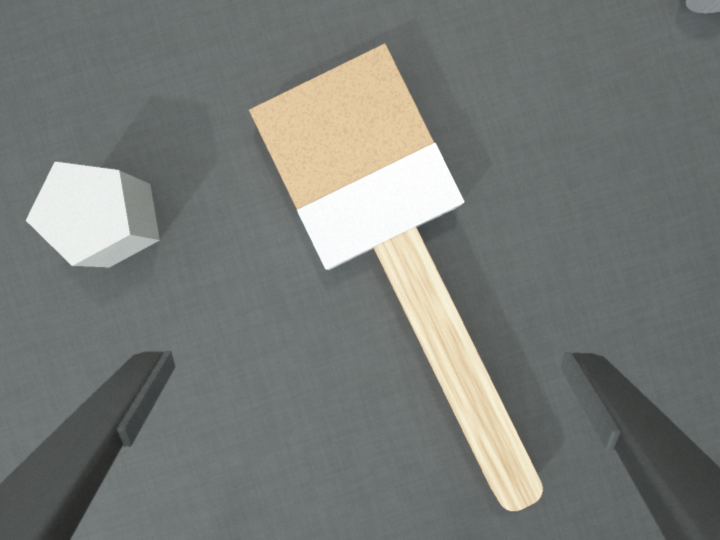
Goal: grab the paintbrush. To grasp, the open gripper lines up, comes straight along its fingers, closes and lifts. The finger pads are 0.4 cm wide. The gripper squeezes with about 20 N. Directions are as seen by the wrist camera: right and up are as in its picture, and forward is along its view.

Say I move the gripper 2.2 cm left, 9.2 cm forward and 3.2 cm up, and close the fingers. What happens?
A finger hits the paintbrush on the way in.

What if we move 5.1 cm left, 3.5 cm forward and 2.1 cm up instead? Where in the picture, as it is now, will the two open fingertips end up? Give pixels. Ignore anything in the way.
(48, 259) and (327, 259)
